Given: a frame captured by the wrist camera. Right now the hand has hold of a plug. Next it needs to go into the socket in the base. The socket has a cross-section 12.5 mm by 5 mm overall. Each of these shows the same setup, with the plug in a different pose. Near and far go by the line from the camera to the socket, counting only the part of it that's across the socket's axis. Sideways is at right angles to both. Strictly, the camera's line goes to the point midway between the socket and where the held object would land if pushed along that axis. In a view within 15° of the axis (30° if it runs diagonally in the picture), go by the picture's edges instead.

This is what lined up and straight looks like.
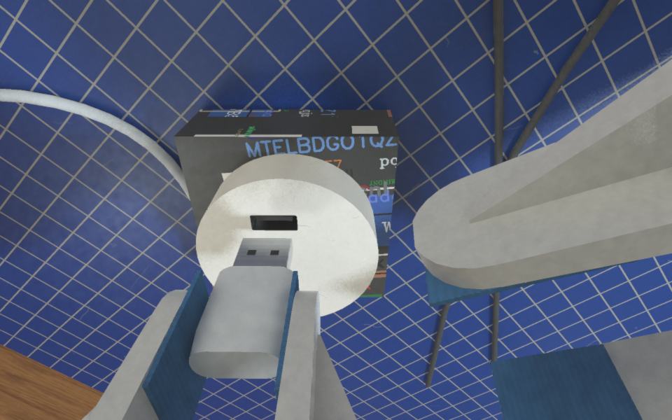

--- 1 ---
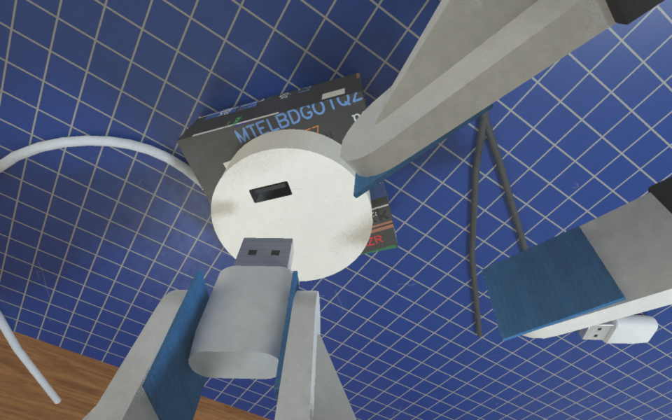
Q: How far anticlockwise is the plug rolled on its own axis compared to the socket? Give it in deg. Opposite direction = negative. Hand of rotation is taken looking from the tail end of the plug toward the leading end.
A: -15
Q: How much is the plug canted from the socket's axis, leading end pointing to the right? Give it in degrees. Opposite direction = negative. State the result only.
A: +1
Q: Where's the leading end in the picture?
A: [269, 244]
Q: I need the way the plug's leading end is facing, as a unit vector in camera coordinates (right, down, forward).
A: [0.03, -0.55, 0.83]

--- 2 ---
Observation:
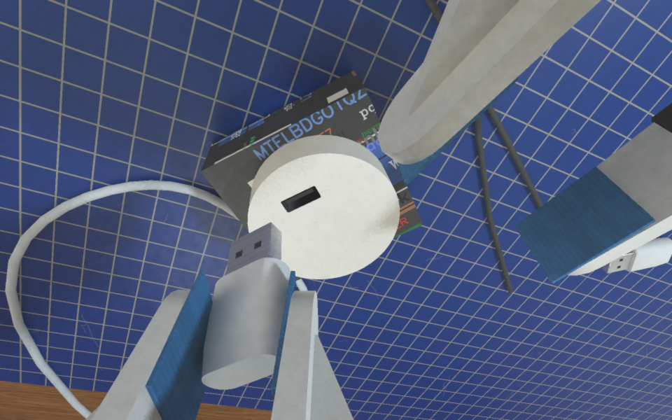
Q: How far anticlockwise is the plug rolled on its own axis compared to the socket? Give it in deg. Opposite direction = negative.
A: +6
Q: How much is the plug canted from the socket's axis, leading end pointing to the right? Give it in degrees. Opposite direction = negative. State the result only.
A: +1
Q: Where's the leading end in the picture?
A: [256, 237]
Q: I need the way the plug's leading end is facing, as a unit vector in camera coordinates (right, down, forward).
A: [-0.09, -0.66, 0.74]

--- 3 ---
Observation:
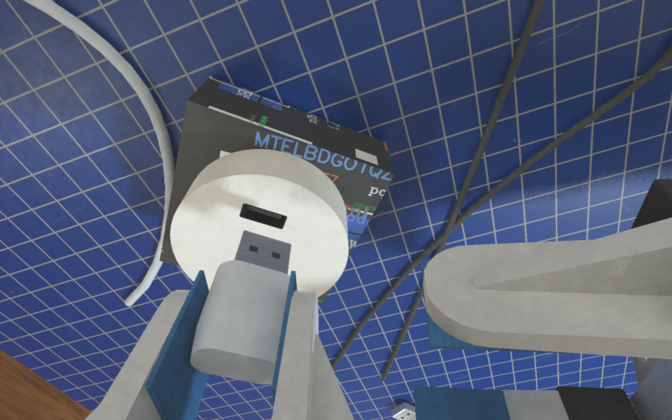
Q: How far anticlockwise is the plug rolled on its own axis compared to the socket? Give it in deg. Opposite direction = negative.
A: -1
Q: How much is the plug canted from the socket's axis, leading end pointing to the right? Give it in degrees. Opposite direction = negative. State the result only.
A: 0
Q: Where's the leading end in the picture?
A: [265, 243]
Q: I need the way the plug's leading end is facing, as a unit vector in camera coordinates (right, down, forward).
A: [-0.01, -0.57, 0.82]

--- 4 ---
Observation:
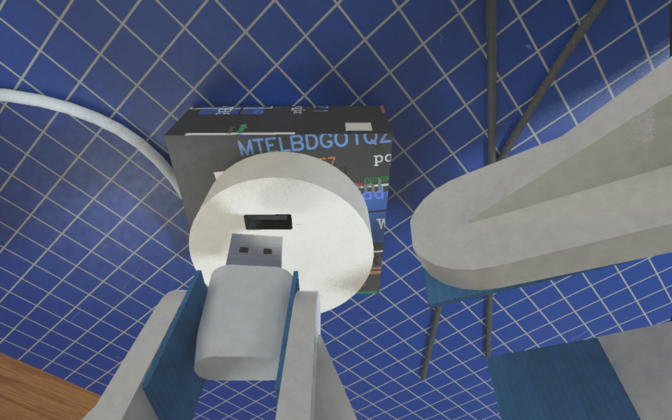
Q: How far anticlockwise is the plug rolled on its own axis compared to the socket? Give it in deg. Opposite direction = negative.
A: -10
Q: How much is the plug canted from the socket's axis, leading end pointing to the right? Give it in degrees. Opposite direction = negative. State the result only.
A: -5
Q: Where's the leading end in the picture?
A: [257, 241]
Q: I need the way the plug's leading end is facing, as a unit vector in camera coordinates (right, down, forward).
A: [-0.09, -0.60, 0.79]

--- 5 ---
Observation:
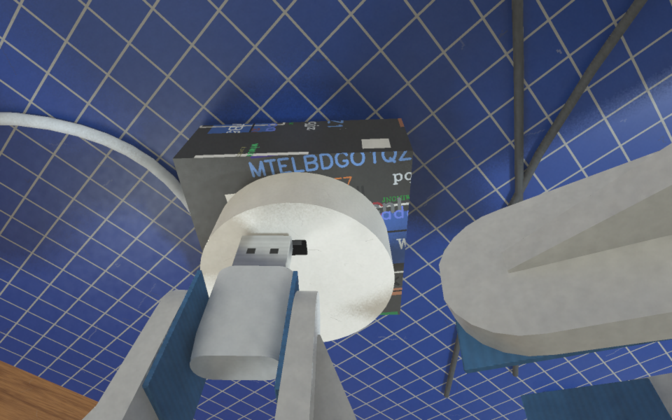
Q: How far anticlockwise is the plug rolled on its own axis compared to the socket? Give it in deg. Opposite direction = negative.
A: -2
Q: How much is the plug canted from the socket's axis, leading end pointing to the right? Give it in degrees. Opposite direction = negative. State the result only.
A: -1
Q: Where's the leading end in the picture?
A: [267, 242]
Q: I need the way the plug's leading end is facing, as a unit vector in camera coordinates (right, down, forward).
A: [0.01, -0.59, 0.81]

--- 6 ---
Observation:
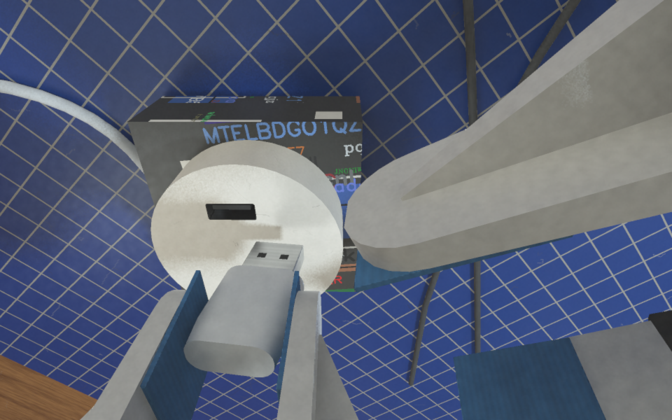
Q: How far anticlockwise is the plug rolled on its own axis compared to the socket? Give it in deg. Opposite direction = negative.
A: 0
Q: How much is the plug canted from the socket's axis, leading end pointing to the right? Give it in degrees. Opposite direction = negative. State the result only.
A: +8
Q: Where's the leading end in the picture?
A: [280, 250]
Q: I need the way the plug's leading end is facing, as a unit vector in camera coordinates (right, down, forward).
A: [0.13, -0.47, 0.87]

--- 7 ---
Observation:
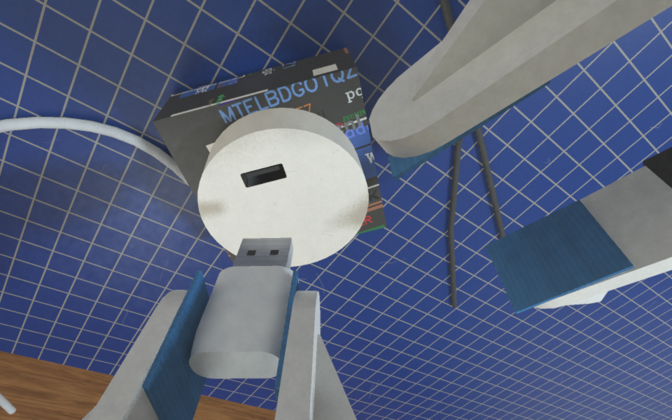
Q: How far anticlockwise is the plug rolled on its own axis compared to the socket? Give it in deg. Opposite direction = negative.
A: -11
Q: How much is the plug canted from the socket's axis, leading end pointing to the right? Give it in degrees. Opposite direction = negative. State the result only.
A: +8
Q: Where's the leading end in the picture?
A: [268, 244]
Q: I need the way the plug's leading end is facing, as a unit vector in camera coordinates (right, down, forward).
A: [0.01, -0.55, 0.84]
